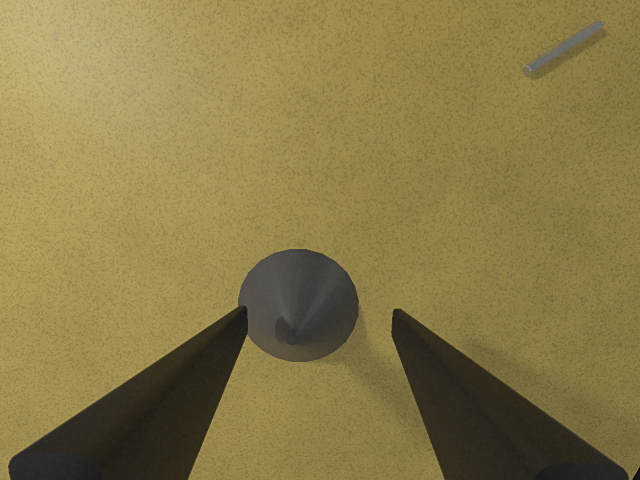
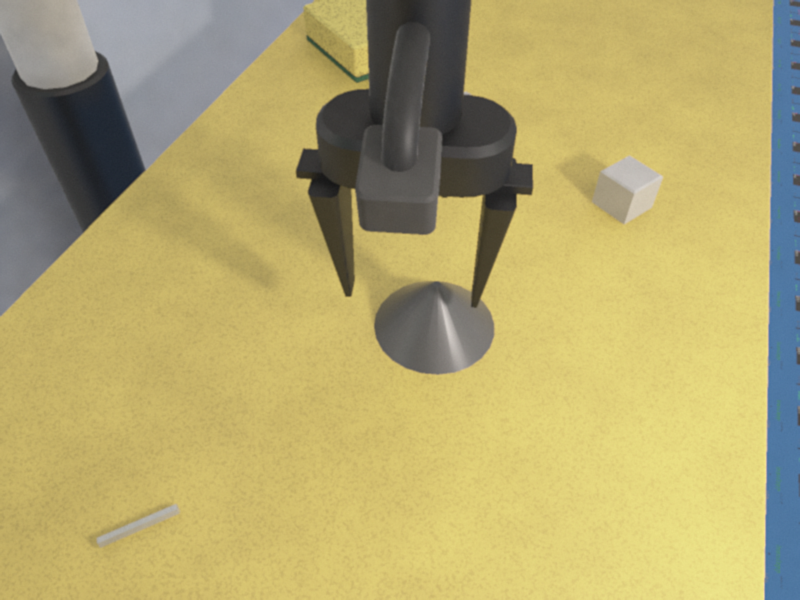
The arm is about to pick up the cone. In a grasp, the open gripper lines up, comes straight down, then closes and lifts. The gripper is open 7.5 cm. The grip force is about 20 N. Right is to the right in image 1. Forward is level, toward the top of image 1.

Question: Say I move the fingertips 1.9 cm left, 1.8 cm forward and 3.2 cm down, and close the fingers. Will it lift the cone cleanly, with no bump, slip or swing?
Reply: No

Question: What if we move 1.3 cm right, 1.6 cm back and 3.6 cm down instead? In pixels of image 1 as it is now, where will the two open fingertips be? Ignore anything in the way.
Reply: [283, 316] and [396, 318]

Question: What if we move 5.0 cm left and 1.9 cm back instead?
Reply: [156, 351] and [296, 354]
